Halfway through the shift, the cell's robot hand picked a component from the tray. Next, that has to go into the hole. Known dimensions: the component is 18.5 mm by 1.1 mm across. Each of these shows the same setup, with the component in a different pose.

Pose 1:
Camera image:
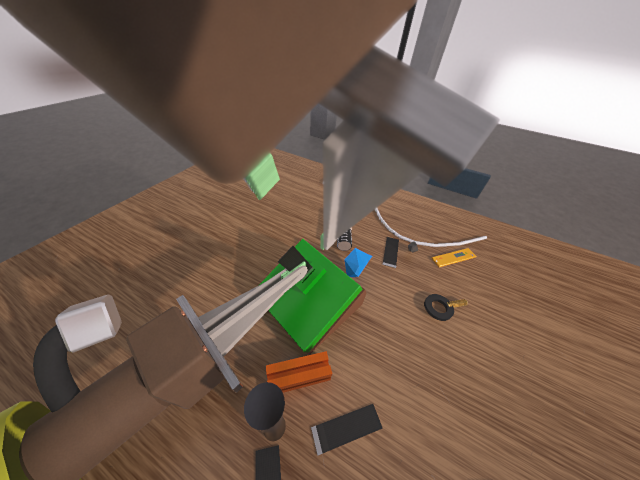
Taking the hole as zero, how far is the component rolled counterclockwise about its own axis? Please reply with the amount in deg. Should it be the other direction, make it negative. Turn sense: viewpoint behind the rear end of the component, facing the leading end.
0
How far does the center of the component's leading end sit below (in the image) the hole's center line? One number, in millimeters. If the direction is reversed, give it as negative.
0.0
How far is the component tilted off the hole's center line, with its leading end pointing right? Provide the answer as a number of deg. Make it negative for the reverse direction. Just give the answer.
0
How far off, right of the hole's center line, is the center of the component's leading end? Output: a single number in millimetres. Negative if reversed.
0.0
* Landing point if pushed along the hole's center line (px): (308, 275)
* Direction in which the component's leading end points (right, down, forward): [0.27, 0.43, 0.86]

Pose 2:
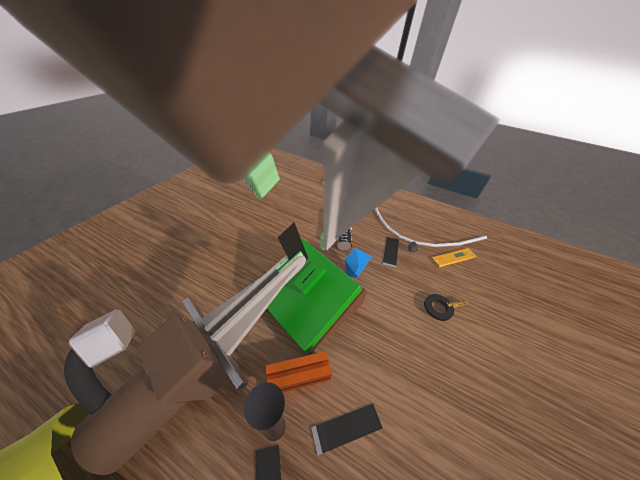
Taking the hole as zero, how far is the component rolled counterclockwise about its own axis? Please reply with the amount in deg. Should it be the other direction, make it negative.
5
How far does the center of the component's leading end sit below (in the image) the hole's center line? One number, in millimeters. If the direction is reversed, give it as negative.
-2.4
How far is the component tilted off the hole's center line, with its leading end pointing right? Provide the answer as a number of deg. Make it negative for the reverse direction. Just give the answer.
-5
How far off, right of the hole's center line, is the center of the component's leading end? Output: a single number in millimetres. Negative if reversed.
0.9
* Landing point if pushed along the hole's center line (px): (309, 273)
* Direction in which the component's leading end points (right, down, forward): [0.17, 0.59, 0.79]

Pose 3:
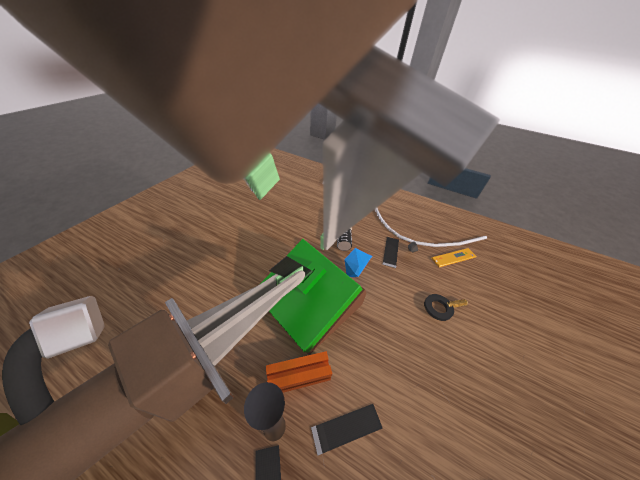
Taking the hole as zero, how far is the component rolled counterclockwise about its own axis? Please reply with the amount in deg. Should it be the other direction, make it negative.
-12
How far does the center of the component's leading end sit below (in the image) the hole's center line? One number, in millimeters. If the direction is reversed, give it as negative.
4.4
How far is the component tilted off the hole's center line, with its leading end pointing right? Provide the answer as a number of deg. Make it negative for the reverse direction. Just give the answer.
4
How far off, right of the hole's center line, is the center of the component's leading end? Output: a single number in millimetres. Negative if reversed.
0.3
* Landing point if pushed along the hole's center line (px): (308, 279)
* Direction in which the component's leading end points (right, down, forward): [0.33, 0.32, 0.89]

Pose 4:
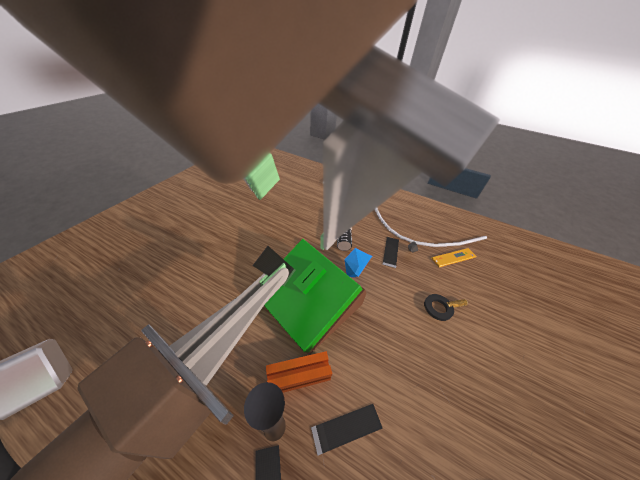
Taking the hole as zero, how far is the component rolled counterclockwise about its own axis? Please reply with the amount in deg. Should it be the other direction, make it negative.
9
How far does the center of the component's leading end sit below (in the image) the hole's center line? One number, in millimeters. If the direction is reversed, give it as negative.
8.9
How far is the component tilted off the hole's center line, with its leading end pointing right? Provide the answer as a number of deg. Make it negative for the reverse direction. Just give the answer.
0
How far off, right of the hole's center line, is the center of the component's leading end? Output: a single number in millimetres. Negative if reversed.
-10.6
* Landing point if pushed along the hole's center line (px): (298, 284)
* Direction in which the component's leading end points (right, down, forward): [0.27, 0.43, 0.86]

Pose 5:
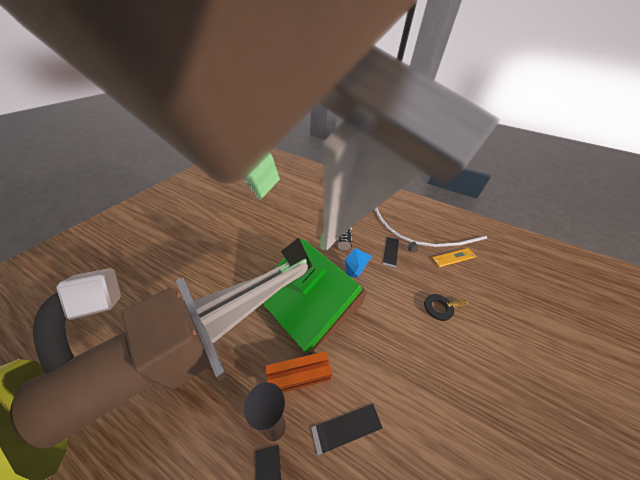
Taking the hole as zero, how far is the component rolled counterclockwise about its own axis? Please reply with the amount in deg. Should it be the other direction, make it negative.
-6
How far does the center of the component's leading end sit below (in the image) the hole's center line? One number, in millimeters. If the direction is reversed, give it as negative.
-0.1
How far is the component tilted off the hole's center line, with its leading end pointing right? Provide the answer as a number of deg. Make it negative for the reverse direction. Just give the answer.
-5
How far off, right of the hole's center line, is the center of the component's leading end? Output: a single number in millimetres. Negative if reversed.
0.1
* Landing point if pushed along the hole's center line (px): (308, 275)
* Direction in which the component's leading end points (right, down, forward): [0.18, 0.52, 0.83]

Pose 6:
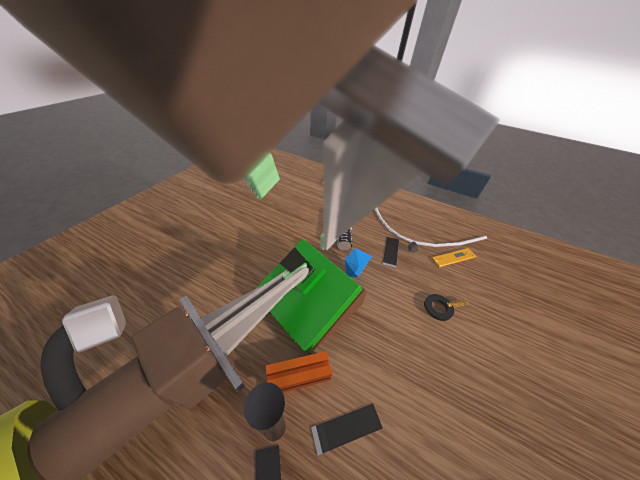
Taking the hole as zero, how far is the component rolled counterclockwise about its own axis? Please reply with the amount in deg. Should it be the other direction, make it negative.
0
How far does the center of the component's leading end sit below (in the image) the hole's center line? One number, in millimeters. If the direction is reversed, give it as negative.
0.0
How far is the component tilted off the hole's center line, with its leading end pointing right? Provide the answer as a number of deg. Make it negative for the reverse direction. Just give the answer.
0
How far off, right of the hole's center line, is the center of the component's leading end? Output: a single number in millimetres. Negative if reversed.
0.0
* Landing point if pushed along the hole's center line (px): (308, 275)
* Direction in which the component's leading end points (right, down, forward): [0.26, 0.42, 0.87]

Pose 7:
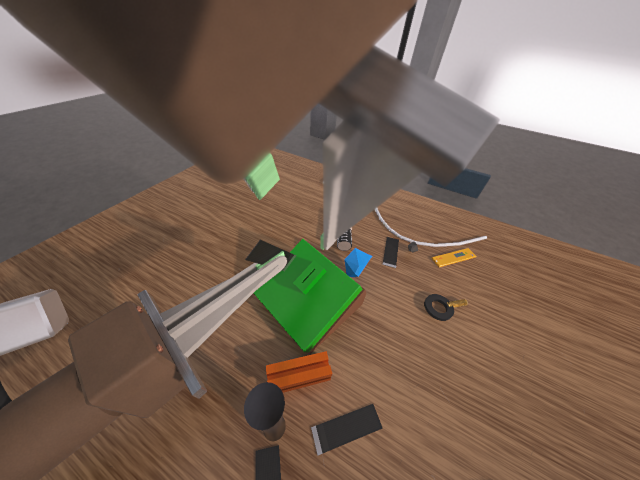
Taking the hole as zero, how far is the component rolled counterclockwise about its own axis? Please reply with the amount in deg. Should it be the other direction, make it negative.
1
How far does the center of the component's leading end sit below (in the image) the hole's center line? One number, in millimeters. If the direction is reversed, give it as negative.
-3.4
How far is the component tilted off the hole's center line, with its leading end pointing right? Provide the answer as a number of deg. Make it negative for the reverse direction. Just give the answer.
6
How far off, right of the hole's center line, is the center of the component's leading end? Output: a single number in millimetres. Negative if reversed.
-8.3
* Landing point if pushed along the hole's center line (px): (301, 273)
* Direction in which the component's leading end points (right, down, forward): [0.36, 0.26, 0.89]

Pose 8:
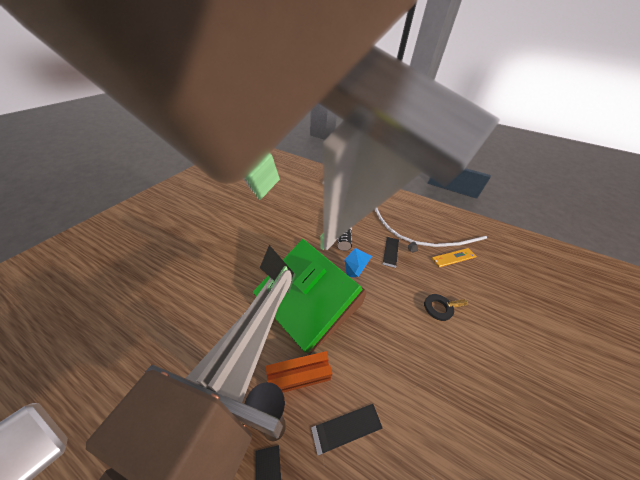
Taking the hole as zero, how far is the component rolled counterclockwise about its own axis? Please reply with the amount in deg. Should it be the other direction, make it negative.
29
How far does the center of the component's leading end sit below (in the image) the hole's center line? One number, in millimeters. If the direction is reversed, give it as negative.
15.7
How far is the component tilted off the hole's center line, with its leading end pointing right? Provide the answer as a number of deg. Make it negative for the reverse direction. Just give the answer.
-1
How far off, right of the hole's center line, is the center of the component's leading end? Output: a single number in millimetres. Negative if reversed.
-6.6
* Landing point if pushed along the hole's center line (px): (301, 291)
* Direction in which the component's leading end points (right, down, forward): [0.24, 0.50, 0.83]
